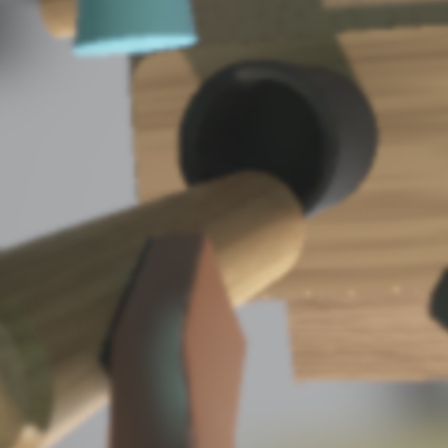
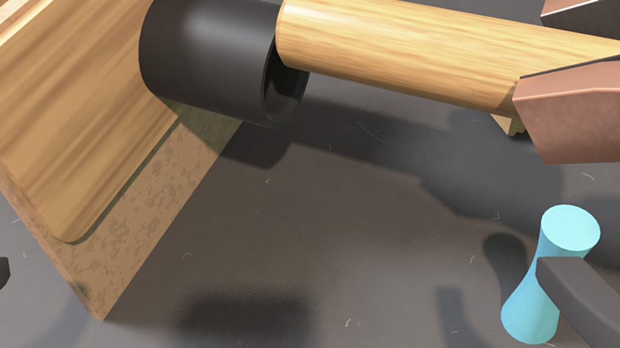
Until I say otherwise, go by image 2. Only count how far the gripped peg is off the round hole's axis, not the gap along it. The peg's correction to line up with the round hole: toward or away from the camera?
Away
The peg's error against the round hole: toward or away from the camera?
Toward
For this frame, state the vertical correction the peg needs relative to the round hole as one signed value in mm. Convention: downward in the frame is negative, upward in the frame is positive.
-13 mm
